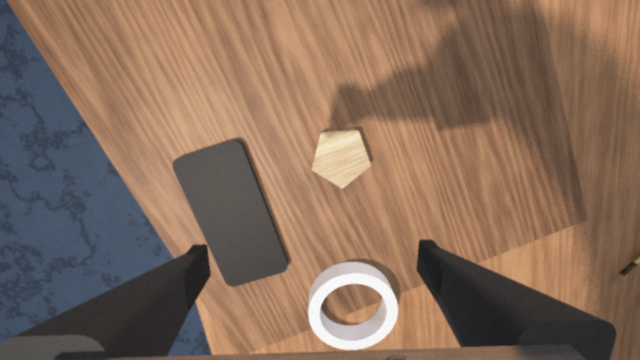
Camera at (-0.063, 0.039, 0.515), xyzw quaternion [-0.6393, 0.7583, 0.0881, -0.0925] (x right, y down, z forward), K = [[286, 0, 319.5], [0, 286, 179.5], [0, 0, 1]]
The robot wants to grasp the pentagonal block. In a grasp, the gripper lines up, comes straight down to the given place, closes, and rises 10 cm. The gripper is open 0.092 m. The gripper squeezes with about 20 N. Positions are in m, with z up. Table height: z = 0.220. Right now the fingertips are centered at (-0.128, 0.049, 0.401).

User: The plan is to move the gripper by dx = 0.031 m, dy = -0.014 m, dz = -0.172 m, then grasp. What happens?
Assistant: It's held firmly, and lifts cleanly.

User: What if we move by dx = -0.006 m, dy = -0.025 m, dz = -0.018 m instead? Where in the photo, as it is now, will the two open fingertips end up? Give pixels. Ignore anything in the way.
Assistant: (274, 243) and (454, 239)

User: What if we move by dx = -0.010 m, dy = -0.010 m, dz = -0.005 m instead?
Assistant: (239, 270) and (436, 265)

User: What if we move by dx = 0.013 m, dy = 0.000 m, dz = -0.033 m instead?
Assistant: (224, 205) and (393, 202)
